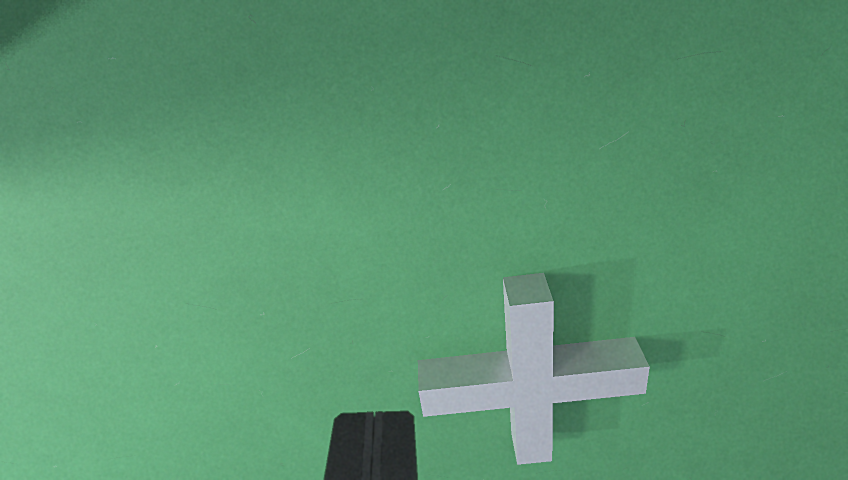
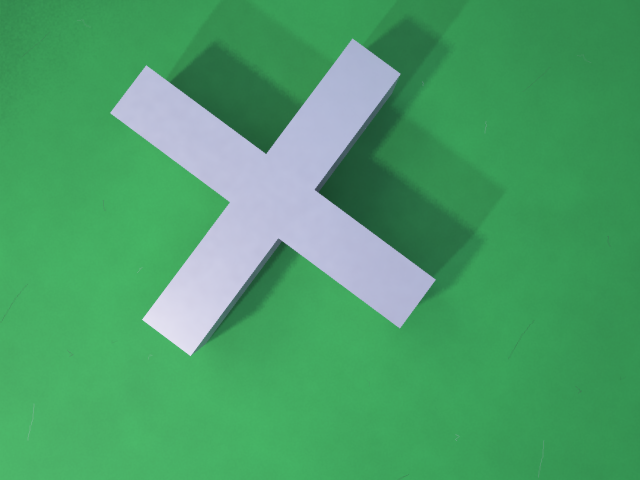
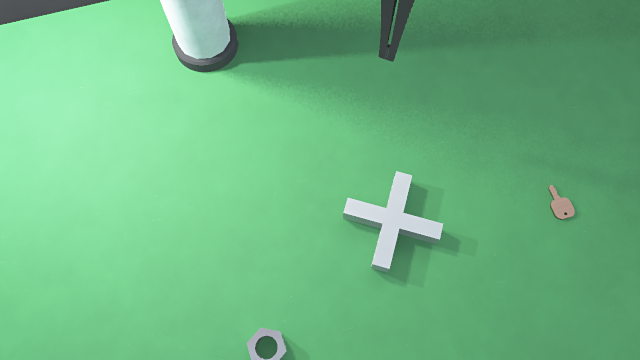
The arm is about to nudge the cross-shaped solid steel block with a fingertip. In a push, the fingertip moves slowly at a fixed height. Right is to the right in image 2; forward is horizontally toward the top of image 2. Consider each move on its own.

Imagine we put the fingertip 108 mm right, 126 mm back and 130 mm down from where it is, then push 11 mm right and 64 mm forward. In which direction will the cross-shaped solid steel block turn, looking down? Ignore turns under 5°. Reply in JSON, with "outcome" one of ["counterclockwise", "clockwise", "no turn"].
{"outcome": "clockwise"}

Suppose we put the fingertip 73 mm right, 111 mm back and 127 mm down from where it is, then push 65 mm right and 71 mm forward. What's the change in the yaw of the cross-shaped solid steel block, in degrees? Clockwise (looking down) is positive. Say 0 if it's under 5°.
0

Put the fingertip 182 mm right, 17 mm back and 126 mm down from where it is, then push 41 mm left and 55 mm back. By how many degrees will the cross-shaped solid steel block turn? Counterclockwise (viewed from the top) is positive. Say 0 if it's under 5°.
-39

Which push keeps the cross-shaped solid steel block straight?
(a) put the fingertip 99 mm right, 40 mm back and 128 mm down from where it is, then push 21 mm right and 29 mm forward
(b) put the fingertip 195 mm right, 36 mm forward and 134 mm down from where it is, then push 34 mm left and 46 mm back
(b)

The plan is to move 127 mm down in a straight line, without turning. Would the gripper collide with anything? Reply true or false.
false

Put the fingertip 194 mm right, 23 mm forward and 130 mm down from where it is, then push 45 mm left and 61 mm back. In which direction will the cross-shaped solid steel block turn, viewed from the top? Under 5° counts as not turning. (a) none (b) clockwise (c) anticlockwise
b

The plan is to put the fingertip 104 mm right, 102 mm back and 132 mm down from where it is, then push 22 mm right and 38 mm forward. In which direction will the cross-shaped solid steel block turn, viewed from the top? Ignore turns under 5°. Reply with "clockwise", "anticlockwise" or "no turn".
no turn

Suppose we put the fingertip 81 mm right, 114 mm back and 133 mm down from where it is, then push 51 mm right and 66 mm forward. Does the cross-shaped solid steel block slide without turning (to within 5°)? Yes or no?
Yes
